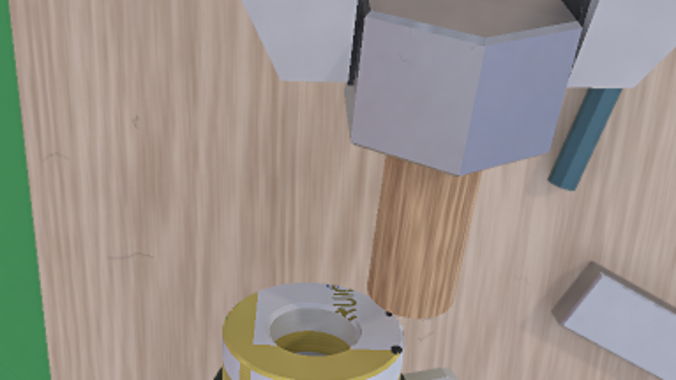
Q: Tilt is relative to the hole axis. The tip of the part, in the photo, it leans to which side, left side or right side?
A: left

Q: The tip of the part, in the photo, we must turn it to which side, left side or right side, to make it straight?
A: right

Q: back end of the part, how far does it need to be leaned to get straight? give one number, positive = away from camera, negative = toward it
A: +6°

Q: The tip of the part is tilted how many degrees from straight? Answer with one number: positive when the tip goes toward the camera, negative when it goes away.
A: -6°

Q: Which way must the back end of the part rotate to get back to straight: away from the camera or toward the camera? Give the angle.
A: Away from the camera, 6°

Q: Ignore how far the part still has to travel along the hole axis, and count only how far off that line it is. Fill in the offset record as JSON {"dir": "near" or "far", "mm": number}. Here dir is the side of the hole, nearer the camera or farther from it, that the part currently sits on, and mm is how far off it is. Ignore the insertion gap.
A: {"dir": "far", "mm": 2.0}

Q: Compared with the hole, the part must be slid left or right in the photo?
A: Left
